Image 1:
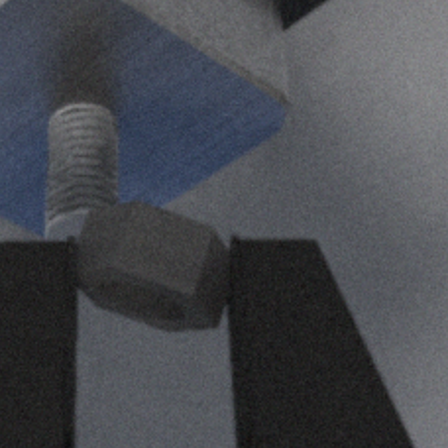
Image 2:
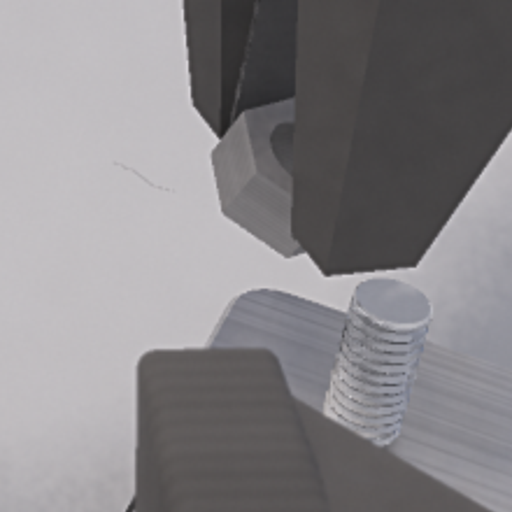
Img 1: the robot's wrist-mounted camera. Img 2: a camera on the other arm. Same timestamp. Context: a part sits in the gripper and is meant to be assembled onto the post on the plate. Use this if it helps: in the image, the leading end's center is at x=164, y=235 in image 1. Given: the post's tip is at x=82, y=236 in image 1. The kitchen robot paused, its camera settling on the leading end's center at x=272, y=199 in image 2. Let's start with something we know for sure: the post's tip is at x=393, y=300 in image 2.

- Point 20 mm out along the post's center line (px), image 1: x=79, y=411
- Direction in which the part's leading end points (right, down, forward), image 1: [0.32, -0.88, 0.36]
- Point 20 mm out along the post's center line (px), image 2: x=440, y=124
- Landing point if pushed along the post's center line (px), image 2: x=257, y=261
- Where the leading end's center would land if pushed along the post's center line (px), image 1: x=162, y=173

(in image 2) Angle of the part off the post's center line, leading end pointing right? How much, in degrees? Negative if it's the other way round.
-21

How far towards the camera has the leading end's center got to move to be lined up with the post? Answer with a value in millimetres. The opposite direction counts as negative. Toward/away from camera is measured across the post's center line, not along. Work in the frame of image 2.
0

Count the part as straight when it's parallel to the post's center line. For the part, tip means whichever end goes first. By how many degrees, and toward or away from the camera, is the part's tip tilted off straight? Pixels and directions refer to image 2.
9 degrees, away from the camera.
